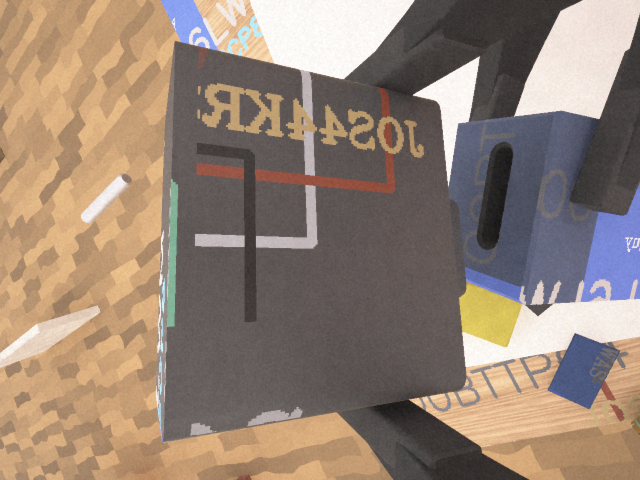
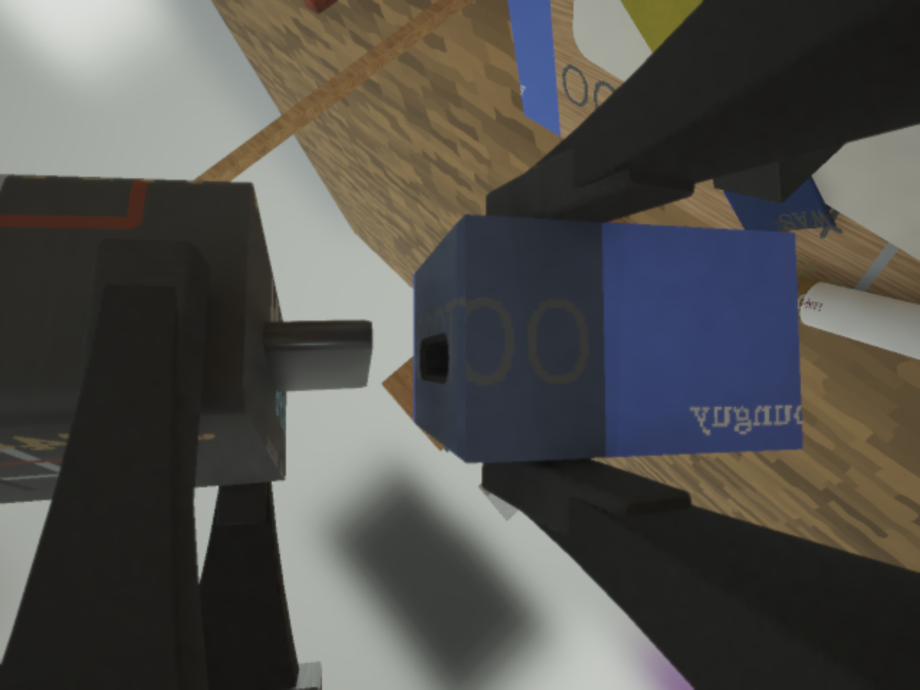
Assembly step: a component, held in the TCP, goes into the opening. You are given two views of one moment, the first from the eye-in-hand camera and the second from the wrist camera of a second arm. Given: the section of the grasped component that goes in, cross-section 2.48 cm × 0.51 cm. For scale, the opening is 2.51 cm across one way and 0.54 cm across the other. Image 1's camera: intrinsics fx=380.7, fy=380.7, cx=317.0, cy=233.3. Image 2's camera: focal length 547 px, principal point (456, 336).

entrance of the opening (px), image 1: (494, 196)
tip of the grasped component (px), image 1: (455, 247)
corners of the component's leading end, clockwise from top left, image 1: (444, 204), (457, 199), (467, 294), (452, 295)
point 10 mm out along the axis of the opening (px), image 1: (462, 194)
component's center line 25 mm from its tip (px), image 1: (368, 245)
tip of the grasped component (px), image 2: (368, 356)
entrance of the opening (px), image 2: (432, 359)
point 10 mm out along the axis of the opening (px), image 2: (368, 359)
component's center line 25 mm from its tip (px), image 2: (218, 362)
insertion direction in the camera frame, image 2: [0.98, 0.01, 0.21]
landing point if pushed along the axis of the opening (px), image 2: (419, 356)
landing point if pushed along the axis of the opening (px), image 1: (483, 248)
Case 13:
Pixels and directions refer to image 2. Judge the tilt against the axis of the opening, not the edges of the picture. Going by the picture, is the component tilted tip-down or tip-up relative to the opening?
tip-up
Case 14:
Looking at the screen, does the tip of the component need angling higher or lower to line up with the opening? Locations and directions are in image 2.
Lower
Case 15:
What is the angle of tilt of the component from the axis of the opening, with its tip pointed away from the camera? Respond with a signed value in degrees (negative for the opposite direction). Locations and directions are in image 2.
1
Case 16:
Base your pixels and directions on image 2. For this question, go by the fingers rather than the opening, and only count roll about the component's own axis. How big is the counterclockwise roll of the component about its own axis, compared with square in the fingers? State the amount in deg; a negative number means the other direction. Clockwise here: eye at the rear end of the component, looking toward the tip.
9
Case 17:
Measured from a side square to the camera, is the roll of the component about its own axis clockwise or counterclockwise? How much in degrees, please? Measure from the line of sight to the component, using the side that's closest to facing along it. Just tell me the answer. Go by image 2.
21 degrees counterclockwise
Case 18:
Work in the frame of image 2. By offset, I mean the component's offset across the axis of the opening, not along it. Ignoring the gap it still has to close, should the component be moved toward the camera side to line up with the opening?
Yes
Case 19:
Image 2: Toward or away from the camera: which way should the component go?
Toward the camera
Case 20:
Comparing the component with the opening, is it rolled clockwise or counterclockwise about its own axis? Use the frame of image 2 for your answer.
counterclockwise
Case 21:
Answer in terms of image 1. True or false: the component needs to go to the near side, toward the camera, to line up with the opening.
True
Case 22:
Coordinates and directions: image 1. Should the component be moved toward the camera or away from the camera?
toward the camera
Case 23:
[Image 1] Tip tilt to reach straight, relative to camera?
2° toward the camera.
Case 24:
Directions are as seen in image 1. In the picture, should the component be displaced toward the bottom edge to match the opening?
No
